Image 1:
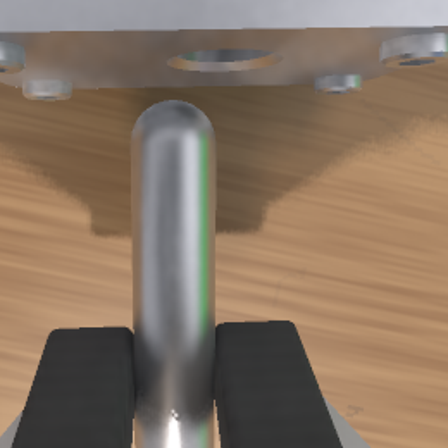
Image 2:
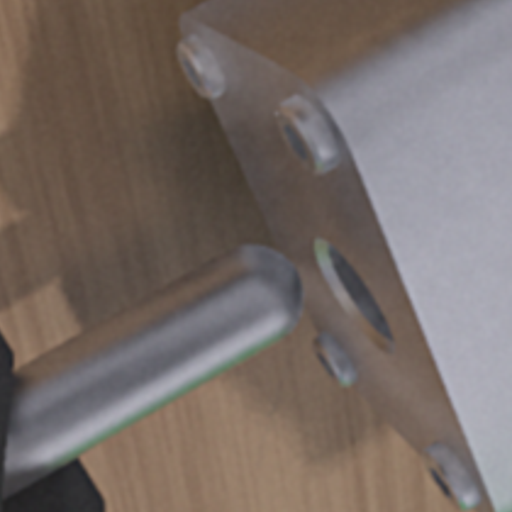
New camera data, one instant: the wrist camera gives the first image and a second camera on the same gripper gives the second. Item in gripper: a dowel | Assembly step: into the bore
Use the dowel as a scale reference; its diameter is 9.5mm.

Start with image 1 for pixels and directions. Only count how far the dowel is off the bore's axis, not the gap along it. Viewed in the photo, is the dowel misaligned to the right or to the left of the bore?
Left
